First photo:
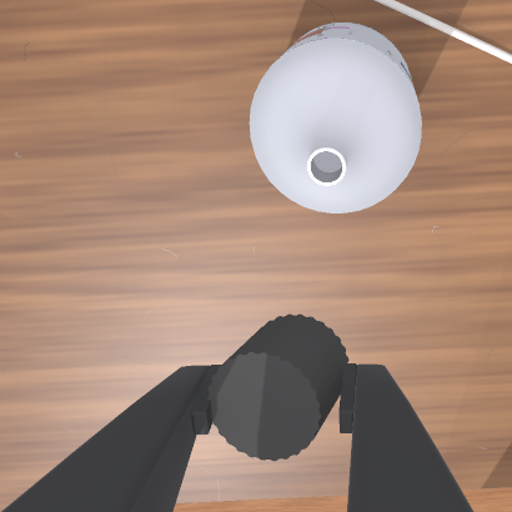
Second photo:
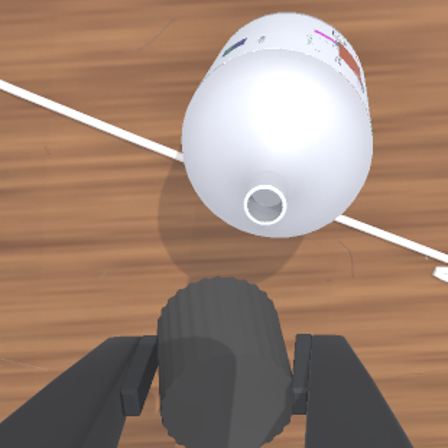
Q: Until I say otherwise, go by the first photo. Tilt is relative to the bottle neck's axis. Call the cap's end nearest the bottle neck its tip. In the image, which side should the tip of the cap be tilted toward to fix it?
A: Left
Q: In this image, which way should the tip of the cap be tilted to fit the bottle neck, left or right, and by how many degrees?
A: Left, 13.2 degrees
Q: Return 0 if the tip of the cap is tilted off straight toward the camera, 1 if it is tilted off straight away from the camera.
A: 1
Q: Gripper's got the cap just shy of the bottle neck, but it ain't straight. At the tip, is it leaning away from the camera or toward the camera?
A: Away
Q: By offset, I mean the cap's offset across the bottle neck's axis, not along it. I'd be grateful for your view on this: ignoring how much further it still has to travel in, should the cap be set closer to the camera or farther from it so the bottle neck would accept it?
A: closer
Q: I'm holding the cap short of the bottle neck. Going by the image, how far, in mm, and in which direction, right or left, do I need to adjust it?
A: 3.3 mm, left
